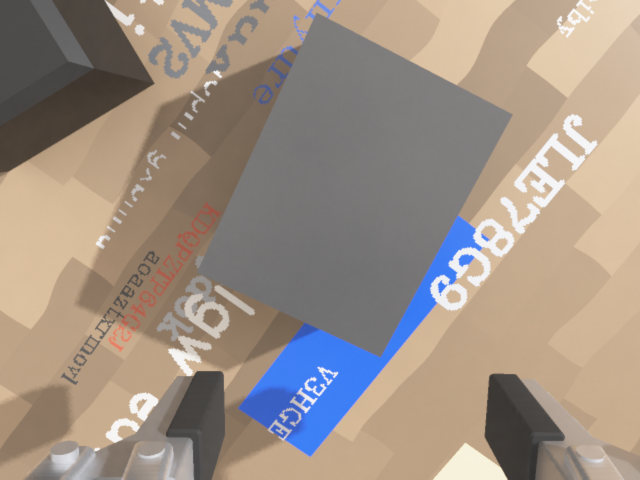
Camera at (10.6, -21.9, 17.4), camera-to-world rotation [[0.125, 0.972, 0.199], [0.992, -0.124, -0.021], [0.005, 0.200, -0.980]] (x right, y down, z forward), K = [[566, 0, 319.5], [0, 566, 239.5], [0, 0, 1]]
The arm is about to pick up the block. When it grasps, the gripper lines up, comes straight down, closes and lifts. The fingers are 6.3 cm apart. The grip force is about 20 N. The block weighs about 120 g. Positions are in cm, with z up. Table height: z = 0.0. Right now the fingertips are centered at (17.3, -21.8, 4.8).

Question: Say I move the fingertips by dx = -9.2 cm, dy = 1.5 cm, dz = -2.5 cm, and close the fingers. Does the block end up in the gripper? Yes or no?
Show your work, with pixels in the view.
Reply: Open fingertips: (239, 11) and (490, 15)
Their height above the table: 2.3 cm
Way in: clear.
The fingers overlap it by 1.5 cm from their tips.
They meet a corner or a slope.
That's too steep for friction to hold.
Answer: No

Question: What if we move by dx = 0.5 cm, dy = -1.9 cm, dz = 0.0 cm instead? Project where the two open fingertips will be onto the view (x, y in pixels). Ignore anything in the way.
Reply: (149, 432) and (408, 434)

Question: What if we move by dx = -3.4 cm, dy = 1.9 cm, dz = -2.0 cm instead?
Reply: (288, 241) and (527, 243)

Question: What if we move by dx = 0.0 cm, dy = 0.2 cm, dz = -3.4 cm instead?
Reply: (249, 347) and (459, 349)

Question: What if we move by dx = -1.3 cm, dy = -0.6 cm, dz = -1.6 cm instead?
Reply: (204, 334) and (443, 336)

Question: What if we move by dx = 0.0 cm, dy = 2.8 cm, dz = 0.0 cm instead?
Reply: (341, 389) and (604, 392)
